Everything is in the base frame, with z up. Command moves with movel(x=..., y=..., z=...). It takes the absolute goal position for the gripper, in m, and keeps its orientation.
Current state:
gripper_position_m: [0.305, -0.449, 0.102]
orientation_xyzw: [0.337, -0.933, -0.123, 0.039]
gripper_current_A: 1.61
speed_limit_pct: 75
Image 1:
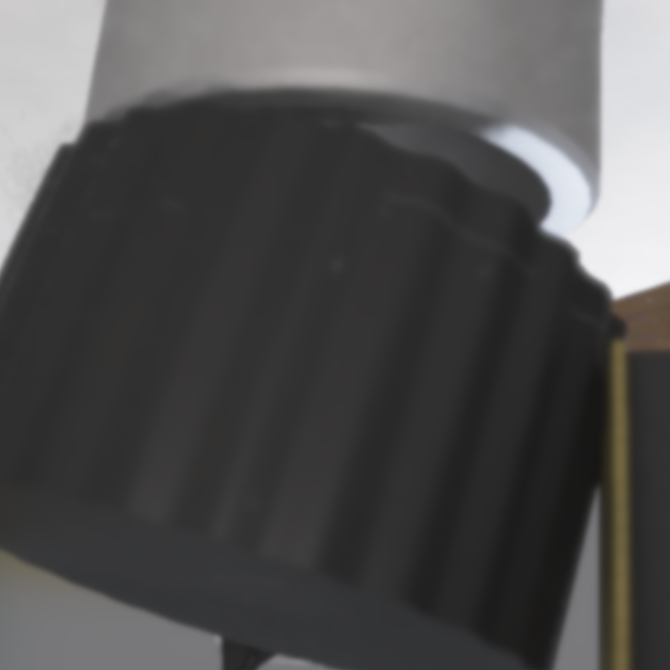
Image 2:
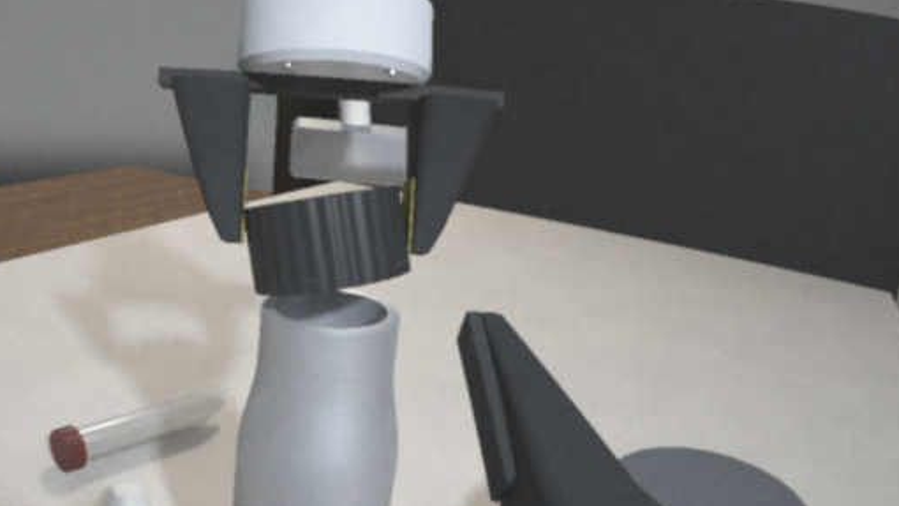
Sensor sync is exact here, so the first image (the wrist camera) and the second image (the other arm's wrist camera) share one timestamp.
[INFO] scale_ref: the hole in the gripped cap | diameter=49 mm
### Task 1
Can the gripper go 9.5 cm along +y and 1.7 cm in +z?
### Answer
movel(x=0.305, y=-0.354, z=0.119)
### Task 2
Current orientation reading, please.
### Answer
[0.337, -0.933, -0.123, 0.039]
